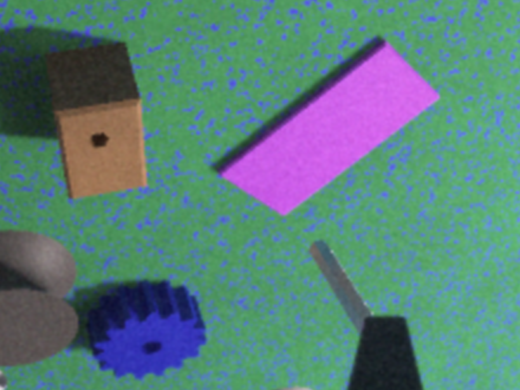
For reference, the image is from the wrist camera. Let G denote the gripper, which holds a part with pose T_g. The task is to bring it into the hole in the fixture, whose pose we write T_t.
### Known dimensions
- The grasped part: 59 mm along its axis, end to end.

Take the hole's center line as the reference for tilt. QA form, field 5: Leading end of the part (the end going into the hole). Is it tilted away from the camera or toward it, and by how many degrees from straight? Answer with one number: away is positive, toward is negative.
18°
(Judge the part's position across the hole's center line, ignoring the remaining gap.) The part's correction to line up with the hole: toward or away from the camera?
Toward
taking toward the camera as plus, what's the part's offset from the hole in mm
-6.7 mm
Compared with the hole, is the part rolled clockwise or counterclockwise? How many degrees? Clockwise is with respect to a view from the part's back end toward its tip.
Unclear from this view: probably between 6° clockwise and 33° counterclockwise. A closer look or another angle would help.
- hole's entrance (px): (98, 140)
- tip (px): (318, 247)
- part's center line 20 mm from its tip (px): (355, 306)
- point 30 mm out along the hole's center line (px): (123, 249)
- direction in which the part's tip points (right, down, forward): [-0.38, -0.34, 0.86]
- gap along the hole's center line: 39.1 mm
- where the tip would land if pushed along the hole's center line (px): (260, 112)
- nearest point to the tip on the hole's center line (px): (133, 286)
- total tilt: 19°
